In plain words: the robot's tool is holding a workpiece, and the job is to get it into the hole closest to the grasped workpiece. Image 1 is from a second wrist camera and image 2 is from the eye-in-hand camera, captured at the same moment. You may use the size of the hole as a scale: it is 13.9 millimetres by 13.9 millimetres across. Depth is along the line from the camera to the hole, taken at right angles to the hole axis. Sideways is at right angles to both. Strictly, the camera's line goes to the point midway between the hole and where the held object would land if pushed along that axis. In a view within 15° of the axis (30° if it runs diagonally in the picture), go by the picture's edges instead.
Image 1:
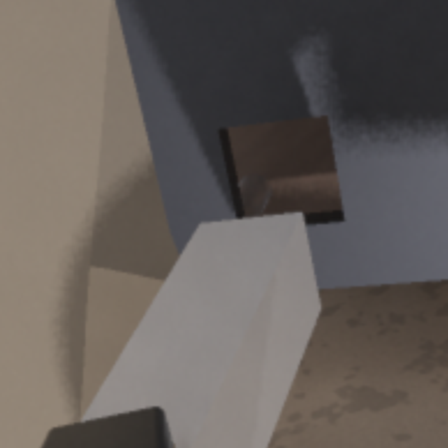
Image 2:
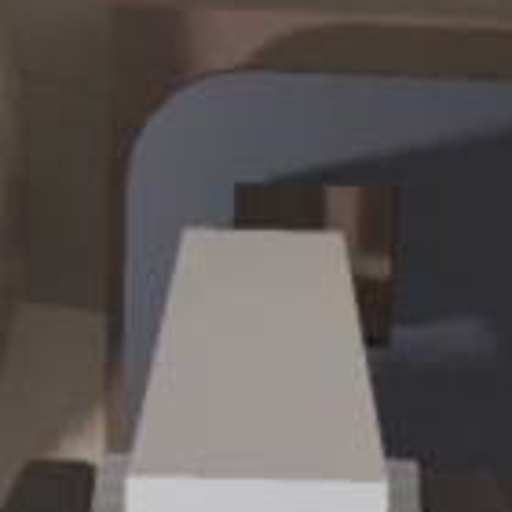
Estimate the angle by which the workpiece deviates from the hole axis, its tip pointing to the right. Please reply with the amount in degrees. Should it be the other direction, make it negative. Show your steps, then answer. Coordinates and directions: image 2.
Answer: Tip at [261, 308]
30 mm back along its center line: [259, 408]
If it were straight, that would be at [259, 408]
The difference has a component of 0.0 px to the left
At about 15.68 px/mm, that's 0.0 / 15.68 = 0.0 mm
Its rear end leans asin(0.0 / 30) = 0° that way
Answer: 0
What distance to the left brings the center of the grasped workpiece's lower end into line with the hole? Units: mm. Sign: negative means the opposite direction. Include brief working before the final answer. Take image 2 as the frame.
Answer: Tip at [261, 308], hole at [312, 265]
Gap along the axis ≈ 16.6 mm
Pushed straight in, it lands at [262, 266]
Its miss has a component of 50.4 px to the left
Scale that way ≈ 11.72 px/mm
Offset = 50.4 / 11.72 = 4.3 mm
Answer: -4.3
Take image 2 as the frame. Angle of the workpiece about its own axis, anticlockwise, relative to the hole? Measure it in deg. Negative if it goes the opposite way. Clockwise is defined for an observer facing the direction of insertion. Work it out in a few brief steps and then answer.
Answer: Across its tip, its midline runs from [183, 306] to [340, 310]
Matched to the hole, that would run from [183, 305] to [339, 311]
So it's rolled about 1° anticlockwise
Answer: 1
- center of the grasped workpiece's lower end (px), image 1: [260, 266]
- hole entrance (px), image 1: [281, 175]
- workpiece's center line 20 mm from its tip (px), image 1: [218, 351]
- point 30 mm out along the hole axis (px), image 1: [223, 286]
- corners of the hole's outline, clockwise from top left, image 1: [217, 128], [327, 115], [345, 221], [239, 231]
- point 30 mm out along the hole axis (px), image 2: [320, 347]
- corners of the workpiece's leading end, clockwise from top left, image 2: [184, 228], [342, 232], [337, 386], [182, 382]
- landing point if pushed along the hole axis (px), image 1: [289, 207]
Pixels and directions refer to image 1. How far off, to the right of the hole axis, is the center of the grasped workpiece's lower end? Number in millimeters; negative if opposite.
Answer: 2.7
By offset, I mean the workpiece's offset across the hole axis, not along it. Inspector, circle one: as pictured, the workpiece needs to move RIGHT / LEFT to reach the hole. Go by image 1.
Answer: Left
